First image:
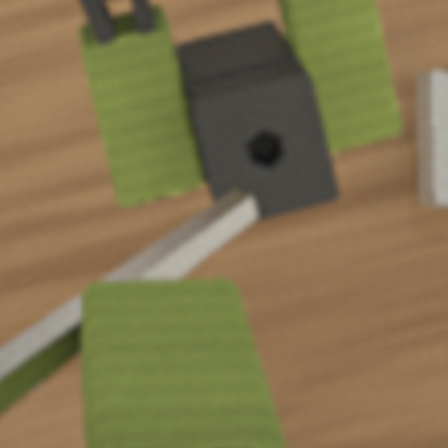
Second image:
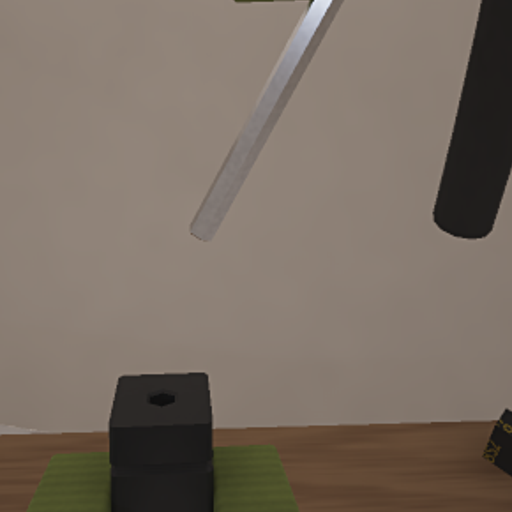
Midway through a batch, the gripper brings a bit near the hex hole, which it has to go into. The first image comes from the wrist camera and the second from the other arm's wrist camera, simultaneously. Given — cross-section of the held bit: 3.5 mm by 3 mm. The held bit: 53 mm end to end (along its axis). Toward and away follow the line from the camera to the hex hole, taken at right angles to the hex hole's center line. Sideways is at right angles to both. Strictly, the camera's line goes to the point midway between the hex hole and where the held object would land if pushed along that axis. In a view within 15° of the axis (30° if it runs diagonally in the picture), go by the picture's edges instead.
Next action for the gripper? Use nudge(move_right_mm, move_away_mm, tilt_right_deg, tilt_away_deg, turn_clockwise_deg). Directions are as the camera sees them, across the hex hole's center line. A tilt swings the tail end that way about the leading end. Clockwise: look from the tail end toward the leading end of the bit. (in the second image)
nudge(-5.3, 4.9, -26, 14, 5)
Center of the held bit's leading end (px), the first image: (240, 209)
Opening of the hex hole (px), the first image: (266, 151)
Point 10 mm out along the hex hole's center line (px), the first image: (282, 186)
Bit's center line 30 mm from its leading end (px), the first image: (87, 320)
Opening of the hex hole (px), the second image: (162, 397)
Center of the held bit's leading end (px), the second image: (199, 234)
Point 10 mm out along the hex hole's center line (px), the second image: (160, 328)
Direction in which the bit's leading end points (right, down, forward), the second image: [-0.45, 0.85, 0.27]
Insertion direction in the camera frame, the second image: [0.01, 1.00, 0.10]
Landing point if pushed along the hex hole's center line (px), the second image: (201, 414)
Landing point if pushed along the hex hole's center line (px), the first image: (207, 119)
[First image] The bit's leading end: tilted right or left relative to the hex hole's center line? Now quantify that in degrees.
Right, 24°
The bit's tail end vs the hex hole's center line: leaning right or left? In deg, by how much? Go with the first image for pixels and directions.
Left, 24°
